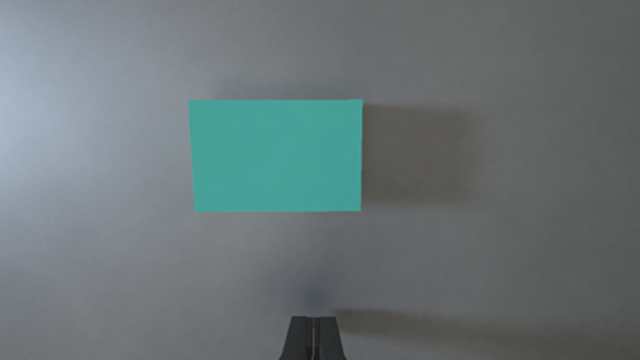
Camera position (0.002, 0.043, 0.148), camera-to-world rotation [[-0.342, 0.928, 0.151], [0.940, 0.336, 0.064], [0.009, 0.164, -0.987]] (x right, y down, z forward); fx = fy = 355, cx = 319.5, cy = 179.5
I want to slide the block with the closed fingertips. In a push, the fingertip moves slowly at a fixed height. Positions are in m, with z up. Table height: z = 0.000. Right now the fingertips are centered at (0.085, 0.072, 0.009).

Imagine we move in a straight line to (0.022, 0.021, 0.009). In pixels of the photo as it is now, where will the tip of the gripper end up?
(246, 148)

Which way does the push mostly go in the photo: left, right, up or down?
up

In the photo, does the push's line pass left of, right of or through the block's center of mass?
Left of it

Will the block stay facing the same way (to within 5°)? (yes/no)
no

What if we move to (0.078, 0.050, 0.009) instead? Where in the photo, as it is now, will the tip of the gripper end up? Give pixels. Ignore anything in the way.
(270, 299)
